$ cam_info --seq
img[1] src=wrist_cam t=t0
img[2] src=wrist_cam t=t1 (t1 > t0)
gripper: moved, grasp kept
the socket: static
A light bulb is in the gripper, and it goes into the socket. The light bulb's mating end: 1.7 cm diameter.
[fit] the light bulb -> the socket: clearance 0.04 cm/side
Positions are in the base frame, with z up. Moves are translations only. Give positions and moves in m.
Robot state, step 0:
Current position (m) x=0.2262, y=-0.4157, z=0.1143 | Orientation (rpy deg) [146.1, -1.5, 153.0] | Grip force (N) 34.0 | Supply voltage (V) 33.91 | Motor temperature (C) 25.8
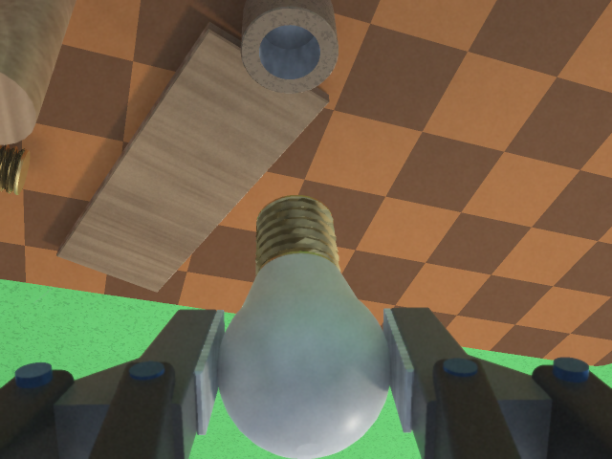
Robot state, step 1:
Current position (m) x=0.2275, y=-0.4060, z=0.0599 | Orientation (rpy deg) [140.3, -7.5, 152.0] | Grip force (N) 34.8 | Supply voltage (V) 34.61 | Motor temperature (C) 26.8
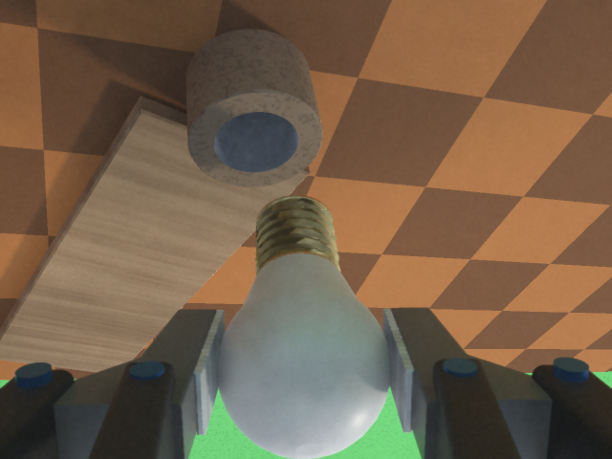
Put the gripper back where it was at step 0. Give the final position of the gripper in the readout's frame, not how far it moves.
x=0.2262, y=-0.4157, z=0.1143

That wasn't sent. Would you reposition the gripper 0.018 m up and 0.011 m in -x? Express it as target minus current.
x=-0.0110, y=0.0000, z=0.0180
